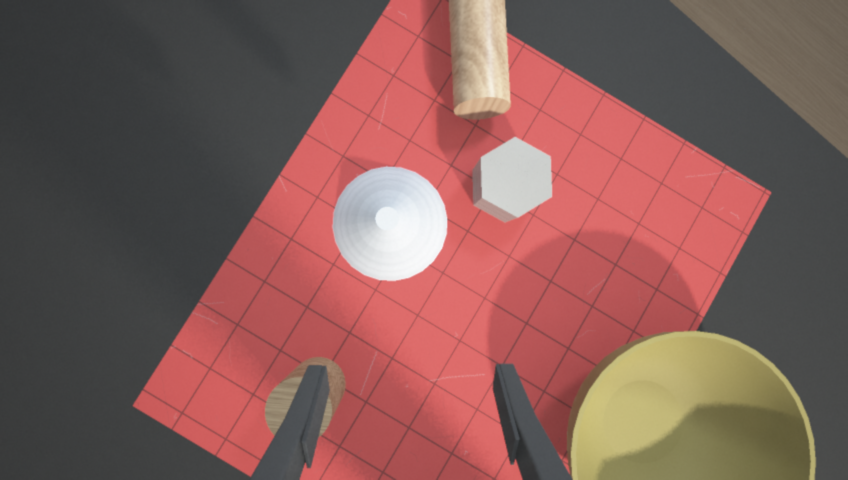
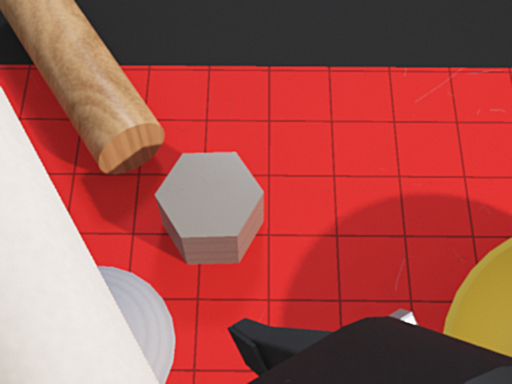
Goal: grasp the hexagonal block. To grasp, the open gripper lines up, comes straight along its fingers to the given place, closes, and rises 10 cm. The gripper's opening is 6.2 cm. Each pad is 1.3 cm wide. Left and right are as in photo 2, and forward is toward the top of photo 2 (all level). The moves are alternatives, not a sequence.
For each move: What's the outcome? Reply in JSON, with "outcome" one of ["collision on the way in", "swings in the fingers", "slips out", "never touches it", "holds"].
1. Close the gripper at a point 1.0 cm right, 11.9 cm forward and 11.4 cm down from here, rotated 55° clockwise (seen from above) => {"outcome": "holds"}
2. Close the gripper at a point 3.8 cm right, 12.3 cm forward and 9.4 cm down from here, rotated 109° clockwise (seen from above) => {"outcome": "never touches it"}
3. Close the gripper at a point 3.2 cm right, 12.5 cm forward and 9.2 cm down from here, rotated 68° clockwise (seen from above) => {"outcome": "never touches it"}
